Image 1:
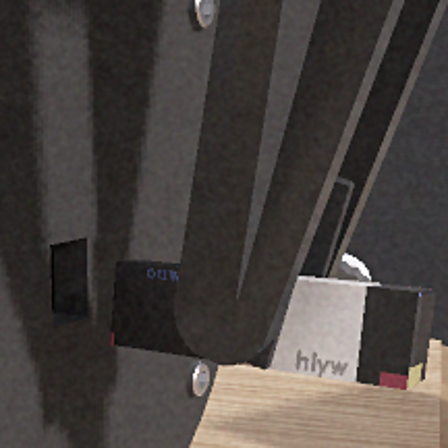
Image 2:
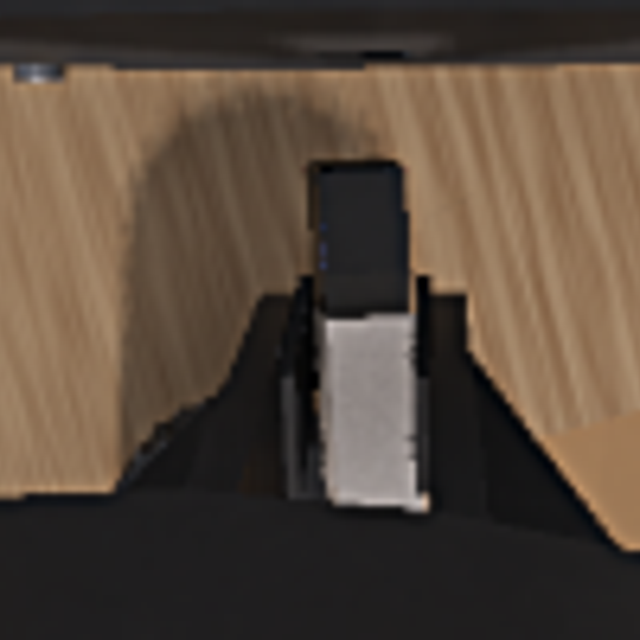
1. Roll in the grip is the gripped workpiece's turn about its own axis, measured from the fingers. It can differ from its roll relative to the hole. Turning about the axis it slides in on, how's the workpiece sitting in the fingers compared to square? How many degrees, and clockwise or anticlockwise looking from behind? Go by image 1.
11 degrees clockwise

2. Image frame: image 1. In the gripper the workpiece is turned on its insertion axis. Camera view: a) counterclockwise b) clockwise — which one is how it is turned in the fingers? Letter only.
b

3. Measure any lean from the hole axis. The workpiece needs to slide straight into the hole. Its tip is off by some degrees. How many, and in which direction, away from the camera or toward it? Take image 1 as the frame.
3 degrees, toward the camera.

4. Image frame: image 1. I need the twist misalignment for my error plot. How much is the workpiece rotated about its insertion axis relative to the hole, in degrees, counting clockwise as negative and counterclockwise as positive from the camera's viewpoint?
-7°

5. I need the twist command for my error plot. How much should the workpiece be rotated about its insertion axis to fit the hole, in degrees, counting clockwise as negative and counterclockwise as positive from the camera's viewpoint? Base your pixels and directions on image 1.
7°

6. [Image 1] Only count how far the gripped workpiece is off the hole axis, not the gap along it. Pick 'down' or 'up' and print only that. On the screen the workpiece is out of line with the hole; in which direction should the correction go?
up

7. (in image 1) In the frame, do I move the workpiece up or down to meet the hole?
up

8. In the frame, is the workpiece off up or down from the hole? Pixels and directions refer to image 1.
down
